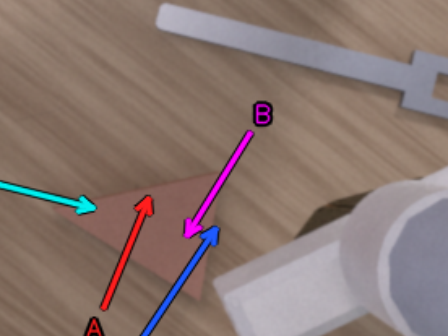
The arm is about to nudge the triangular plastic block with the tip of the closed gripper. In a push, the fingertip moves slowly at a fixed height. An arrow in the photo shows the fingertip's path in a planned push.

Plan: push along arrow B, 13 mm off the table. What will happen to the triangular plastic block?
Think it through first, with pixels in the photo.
The push goes from (250, 133) to (187, 235).
In the photo, it goes mostly down.
The center of mass is at (156, 225).
The push's line passes right of the center of mass.
Pushing down, right of the center of mass, turns it clockwise.
Answer: It slides, and turns clockwise by about 25° (seen from above).
